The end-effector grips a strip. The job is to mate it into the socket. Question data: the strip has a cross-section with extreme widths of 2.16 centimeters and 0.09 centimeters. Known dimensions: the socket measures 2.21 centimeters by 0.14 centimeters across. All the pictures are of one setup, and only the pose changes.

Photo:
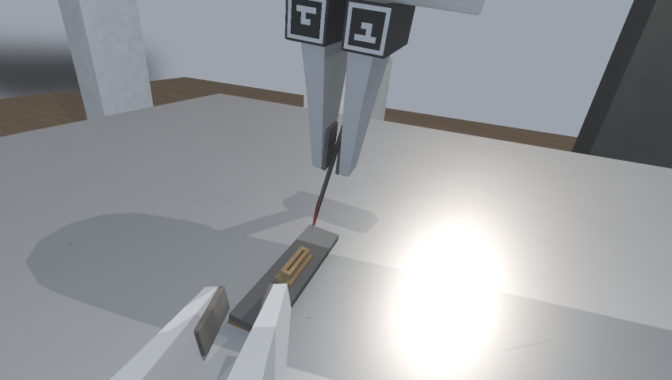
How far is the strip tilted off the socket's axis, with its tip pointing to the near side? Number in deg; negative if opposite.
-2
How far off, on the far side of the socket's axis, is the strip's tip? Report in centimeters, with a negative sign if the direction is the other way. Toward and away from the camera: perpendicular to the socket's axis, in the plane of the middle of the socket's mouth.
0.10
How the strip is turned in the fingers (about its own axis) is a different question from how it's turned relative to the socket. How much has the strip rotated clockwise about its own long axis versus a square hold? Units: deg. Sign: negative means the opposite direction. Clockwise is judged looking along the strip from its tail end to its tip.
-20
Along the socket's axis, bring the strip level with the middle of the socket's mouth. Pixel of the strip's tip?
(307, 259)

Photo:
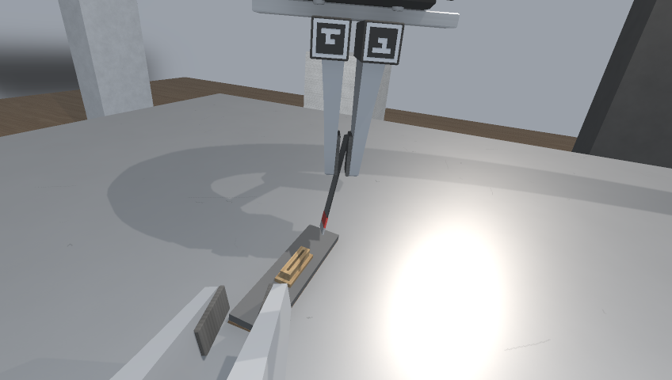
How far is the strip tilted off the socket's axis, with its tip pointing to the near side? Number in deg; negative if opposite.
21
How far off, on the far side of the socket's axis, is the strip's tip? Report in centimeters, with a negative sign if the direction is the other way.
0.13
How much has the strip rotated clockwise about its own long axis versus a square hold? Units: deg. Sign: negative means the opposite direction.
-3
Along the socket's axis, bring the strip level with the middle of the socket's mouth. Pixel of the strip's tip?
(316, 260)

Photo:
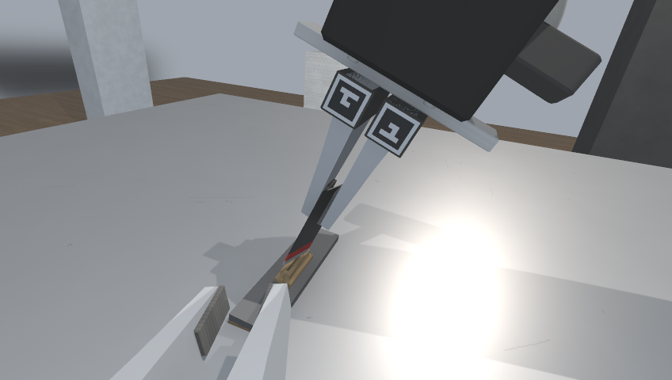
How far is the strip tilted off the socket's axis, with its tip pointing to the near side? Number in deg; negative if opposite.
-7
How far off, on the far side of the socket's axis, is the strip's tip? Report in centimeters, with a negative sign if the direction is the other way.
-0.19
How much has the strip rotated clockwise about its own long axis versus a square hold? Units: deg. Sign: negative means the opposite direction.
16
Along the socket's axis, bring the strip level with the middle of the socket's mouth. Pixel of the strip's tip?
(294, 261)

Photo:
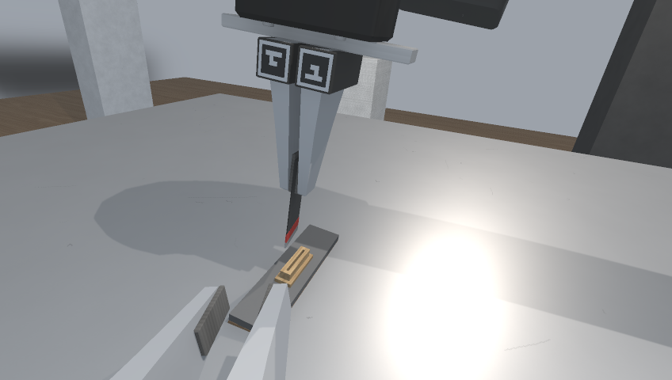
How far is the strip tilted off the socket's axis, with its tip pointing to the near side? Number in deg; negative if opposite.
0
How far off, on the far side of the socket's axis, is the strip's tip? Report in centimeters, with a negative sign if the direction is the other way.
1.00
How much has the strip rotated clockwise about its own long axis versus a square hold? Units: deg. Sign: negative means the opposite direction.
-8
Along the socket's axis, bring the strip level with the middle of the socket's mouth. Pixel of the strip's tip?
(289, 248)

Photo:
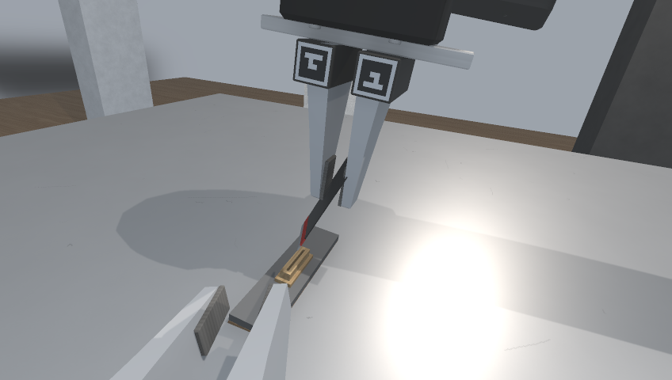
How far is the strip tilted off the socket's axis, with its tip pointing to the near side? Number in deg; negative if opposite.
-7
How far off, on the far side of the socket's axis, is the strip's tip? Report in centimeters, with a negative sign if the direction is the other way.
0.49
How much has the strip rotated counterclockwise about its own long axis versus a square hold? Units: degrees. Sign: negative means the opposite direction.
21
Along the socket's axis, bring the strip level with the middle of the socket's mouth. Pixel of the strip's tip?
(297, 254)

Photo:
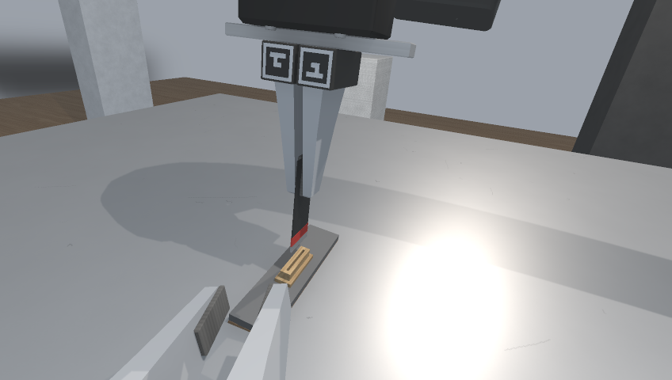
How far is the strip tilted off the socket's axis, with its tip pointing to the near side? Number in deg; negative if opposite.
4
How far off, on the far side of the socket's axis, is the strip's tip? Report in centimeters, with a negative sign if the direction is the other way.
0.63
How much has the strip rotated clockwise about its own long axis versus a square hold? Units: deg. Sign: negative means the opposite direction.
0
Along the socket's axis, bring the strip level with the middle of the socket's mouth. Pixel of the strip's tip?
(297, 252)
